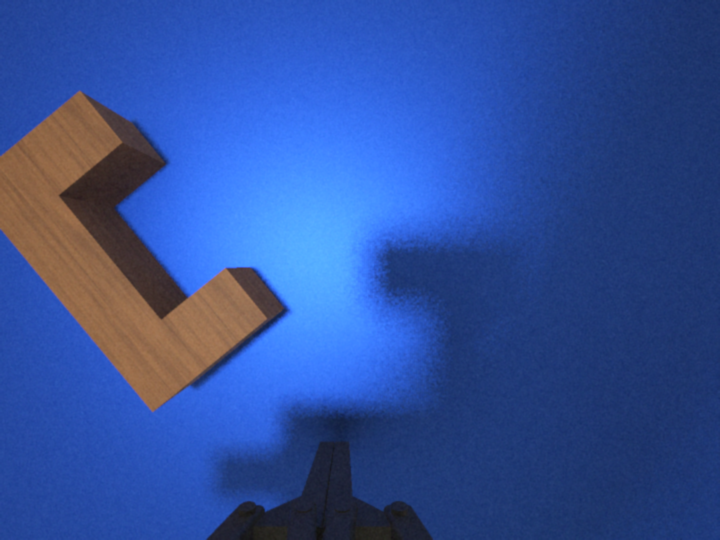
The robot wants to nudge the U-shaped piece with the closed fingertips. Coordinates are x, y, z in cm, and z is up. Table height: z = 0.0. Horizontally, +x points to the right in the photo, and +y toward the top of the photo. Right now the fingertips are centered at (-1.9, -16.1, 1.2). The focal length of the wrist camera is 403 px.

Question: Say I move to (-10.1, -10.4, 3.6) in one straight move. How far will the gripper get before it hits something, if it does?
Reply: About 5.2 cm
